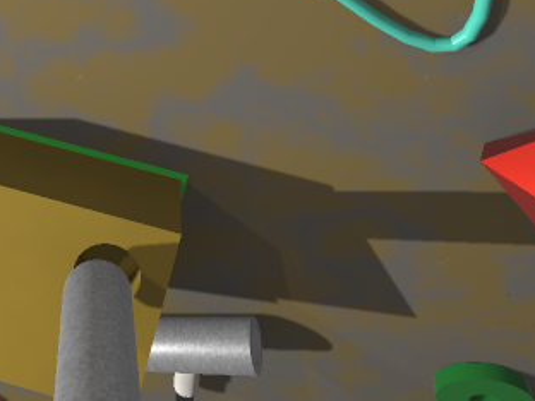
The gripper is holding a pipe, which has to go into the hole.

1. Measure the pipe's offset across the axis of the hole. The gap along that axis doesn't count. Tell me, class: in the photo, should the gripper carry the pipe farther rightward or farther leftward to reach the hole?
It should carry it farther rightward.

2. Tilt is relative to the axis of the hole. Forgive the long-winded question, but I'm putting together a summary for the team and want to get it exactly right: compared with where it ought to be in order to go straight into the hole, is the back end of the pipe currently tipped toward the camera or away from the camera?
Toward

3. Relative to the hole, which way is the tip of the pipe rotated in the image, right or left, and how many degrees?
Left, 5 degrees

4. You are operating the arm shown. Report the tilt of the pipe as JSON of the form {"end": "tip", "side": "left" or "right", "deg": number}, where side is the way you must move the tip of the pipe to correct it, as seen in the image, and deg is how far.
{"end": "tip", "side": "right", "deg": 5}

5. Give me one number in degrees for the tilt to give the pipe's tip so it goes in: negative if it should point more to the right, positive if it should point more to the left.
-5°
